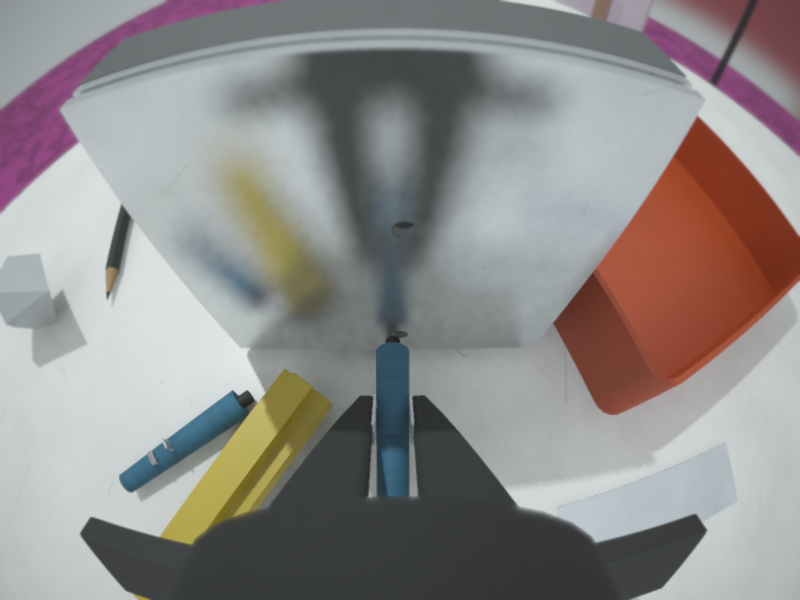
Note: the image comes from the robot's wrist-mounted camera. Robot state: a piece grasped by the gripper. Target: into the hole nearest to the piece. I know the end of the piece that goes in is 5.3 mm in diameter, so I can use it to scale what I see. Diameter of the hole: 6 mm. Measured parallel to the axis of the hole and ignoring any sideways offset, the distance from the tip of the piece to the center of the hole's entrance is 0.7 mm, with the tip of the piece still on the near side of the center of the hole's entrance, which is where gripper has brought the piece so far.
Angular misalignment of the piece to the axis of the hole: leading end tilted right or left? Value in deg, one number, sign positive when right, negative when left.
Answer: 0
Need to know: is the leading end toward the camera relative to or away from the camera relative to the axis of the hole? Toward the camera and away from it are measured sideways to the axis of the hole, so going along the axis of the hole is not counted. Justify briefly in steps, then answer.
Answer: Leading end at (392, 340), hole at (399, 334)
Gap along the axis ≈ 0.7 mm
Pushed straight in, it lands at (392, 338)
Its miss has a component of 3.8 px away from the camera
Scale that way ≈ 1.12 px/mm
Offset = 3.8 / 1.12 = 3.4 mm
Final answer: away
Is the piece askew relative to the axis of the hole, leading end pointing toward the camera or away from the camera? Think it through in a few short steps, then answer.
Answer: If it were straight, the piece would be seen about 68° from end-on
It's seen about 55° from end-on
Its back end leans 68 - 55 = 13° toward the camera, so its leading end points away from the camera
Final answer: away
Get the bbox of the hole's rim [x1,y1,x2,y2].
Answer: [391, 331, 408, 337]
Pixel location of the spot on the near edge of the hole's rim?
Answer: (399, 331)
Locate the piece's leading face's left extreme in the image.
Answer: (385, 340)
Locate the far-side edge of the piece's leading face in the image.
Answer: (392, 344)
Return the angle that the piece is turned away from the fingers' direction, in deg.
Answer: 29 deg
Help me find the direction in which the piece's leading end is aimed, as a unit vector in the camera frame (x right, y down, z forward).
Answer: [0.00, -0.75, 0.66]
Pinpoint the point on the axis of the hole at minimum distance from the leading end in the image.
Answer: (399, 336)
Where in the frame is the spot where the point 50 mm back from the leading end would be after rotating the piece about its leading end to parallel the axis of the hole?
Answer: (393, 486)
